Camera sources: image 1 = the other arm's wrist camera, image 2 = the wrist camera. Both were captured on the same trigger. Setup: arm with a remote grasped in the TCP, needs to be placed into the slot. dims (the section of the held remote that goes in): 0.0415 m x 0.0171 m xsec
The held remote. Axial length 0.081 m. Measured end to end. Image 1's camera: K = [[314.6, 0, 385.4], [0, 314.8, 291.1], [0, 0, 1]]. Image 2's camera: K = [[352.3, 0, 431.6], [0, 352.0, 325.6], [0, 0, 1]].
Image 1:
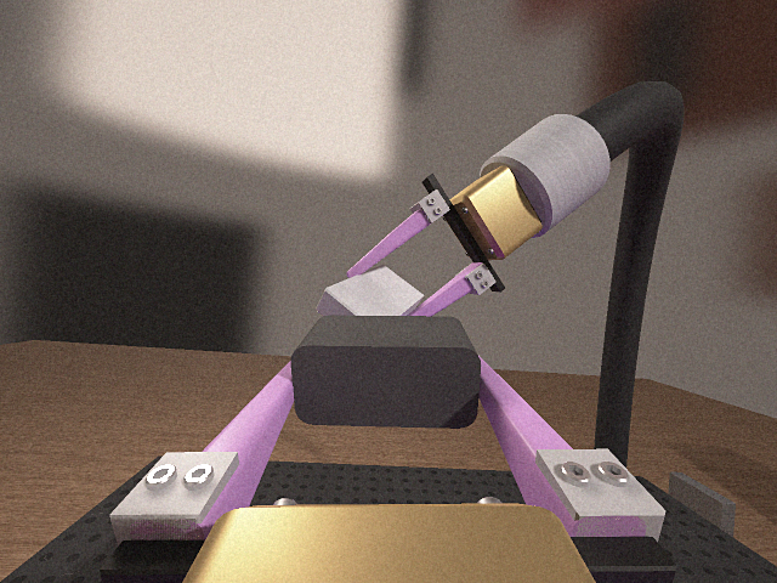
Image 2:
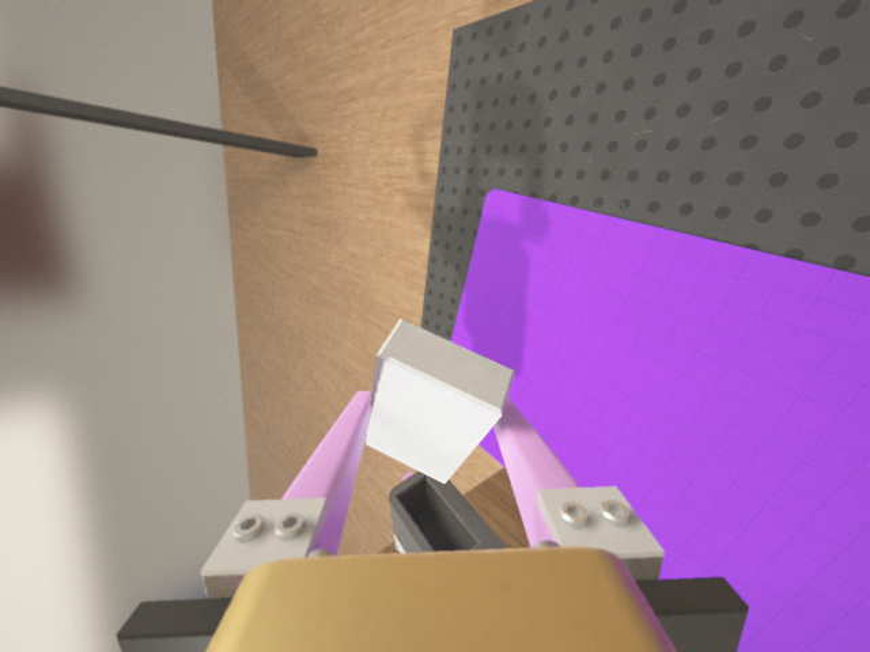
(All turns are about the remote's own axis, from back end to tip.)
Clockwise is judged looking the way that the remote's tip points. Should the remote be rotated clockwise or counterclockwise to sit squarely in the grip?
Counterclockwise
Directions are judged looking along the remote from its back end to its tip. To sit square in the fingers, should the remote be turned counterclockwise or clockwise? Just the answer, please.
Counterclockwise
